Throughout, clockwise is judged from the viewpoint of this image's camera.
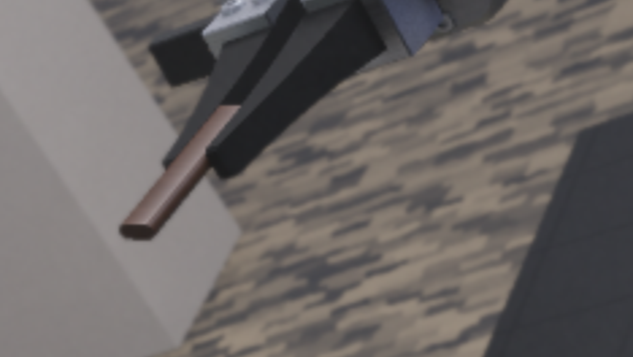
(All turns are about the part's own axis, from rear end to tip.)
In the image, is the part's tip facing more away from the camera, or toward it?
Toward
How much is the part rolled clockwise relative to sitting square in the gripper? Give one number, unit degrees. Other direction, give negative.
17
